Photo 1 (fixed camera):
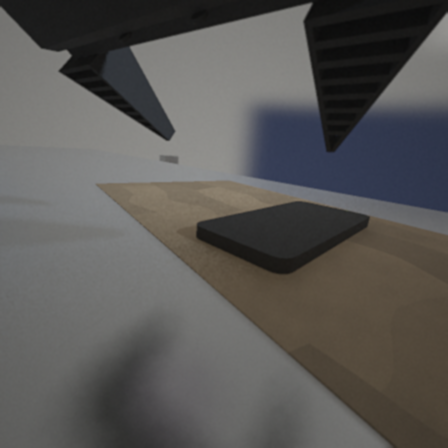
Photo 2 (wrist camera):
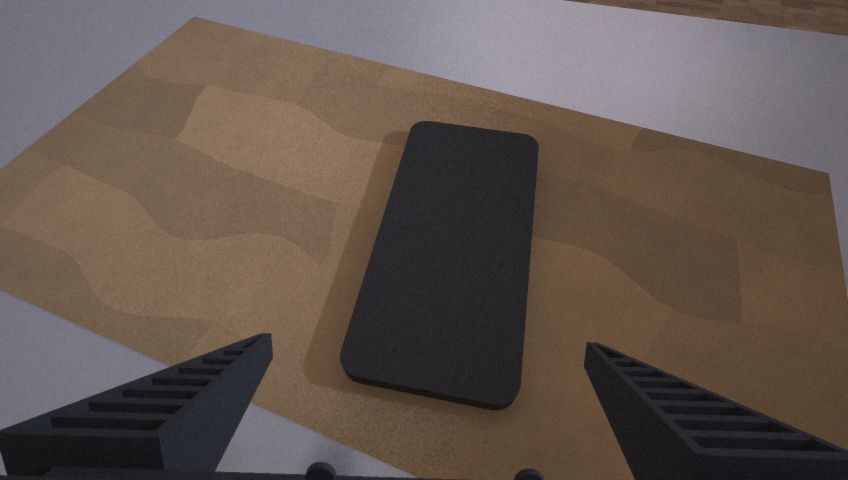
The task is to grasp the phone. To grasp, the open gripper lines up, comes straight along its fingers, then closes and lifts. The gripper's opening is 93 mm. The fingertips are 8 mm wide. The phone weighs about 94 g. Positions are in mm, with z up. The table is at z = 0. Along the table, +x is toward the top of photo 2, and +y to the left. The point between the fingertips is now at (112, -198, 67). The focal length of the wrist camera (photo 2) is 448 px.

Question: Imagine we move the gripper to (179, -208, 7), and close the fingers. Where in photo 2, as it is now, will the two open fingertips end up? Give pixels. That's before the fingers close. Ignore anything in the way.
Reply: (352, 259) and (541, 264)

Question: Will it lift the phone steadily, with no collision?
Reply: Yes.

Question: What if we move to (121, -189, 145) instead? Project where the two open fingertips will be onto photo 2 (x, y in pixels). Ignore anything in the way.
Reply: (98, 118) and (662, 130)

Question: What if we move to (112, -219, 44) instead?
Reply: (351, 370) and (625, 378)

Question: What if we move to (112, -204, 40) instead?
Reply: (310, 374) and (578, 382)

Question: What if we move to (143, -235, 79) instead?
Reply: (396, 237) and (694, 244)
